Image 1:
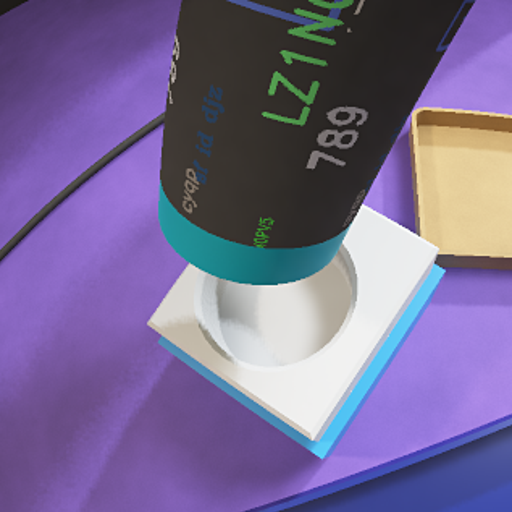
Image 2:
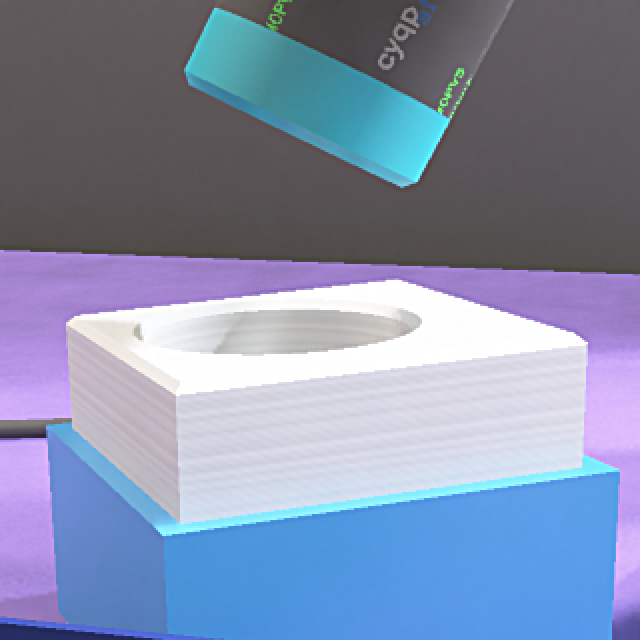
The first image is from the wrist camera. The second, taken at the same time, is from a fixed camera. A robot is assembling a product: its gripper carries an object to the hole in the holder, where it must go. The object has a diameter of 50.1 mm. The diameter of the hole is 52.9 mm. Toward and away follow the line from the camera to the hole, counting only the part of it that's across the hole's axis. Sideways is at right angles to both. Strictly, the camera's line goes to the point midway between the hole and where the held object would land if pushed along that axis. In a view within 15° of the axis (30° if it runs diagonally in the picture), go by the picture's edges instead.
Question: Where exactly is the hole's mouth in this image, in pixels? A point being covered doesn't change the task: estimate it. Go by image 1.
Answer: (273, 288)
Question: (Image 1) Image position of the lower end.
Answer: (251, 216)
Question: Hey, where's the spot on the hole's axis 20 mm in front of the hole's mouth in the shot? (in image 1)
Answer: (260, 265)
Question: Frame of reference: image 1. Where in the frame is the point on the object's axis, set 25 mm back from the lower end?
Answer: (272, 141)
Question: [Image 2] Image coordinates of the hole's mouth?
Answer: (275, 324)
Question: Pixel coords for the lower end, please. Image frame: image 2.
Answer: (295, 135)
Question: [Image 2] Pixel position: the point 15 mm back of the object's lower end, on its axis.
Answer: (331, 63)
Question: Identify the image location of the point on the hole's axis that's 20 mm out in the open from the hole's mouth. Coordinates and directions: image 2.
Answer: (273, 223)
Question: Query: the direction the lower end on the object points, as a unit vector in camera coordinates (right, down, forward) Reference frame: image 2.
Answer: [-0.42, 0.86, 0.29]
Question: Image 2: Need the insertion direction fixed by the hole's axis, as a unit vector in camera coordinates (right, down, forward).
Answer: [0.07, 0.95, 0.29]
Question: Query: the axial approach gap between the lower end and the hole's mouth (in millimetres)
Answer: 36.1
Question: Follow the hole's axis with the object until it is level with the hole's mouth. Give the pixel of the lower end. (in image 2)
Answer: (297, 317)
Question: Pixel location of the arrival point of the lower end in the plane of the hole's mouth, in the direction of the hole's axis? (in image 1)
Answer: (275, 267)
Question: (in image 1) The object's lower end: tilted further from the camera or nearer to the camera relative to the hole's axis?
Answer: Nearer
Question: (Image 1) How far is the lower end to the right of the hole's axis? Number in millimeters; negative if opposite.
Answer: 3.7
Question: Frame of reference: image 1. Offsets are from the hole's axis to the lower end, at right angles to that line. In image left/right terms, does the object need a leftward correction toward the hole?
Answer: Yes
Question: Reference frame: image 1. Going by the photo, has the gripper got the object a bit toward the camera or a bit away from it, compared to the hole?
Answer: A bit away from the camera, 6.6 mm.
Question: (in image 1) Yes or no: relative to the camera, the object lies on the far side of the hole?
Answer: Yes
